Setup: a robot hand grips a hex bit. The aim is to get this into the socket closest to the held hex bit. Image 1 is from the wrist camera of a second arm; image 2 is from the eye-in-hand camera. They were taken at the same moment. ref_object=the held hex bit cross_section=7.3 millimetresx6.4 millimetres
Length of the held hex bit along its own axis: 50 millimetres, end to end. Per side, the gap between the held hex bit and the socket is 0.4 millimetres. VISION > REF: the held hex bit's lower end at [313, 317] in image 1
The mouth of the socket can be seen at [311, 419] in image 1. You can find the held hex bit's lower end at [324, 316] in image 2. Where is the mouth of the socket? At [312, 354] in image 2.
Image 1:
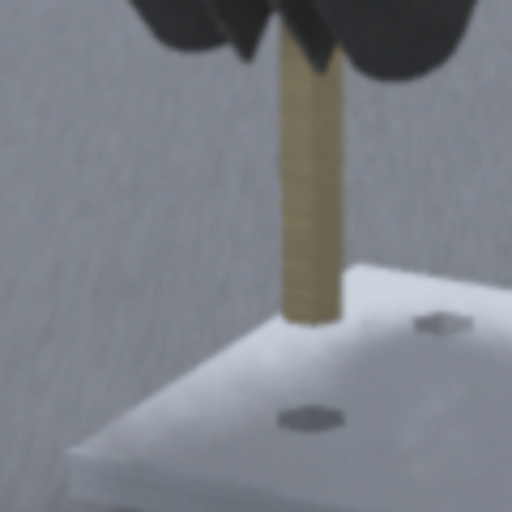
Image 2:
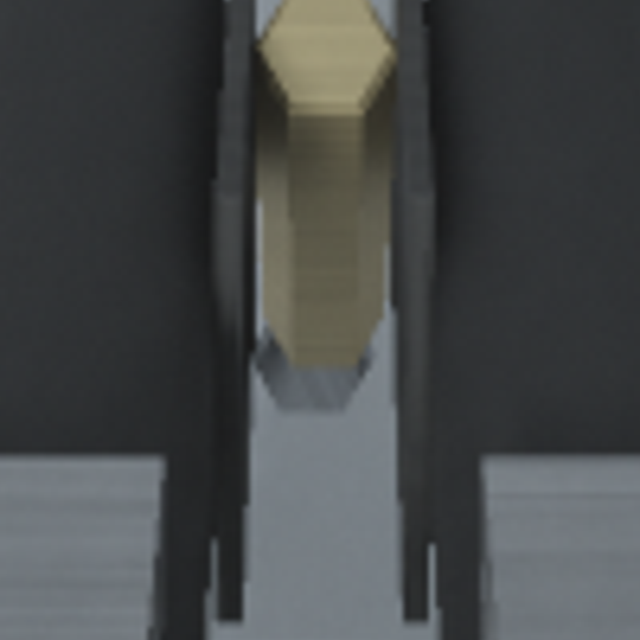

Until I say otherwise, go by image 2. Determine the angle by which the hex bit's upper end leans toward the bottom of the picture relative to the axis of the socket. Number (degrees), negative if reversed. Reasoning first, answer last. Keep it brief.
Bottom at [324, 316]
30 mm back along its center line: [324, 169]
If it were straight, that would be at [324, 169]
The difference has a component of 0.0 px toward the bottom of the picture
At about 18.51 px/mm, that's 0.0 / 18.51 = 0.0 mm
Its upper end leans asin(0.0 / 30) = 0° that way
So: 0
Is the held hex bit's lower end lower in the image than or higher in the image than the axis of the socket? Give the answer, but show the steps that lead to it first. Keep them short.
Bottom at [324, 316], socket at [312, 354]
Gap along the axis ≈ 11.9 mm
Pushed straight in, it lands at [323, 365]
Its miss has a component of 11.0 px toward the bottom of the picture
Scale that way ≈ 15.94 px/mm
Offset = 11.0 / 15.94 = 0.7 mm
So: Lower
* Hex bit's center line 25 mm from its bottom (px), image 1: [311, 87]
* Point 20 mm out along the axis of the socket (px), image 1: [309, 241]
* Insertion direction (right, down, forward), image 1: [-0.03, 0.94, 0.35]
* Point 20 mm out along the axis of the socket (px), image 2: [311, 268]
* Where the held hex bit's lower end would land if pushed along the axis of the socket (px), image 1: [314, 422]
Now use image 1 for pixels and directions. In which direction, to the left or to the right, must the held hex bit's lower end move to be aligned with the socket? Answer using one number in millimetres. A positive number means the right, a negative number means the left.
-0.3
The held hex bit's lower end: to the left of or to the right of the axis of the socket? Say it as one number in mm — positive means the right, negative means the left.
+0.3
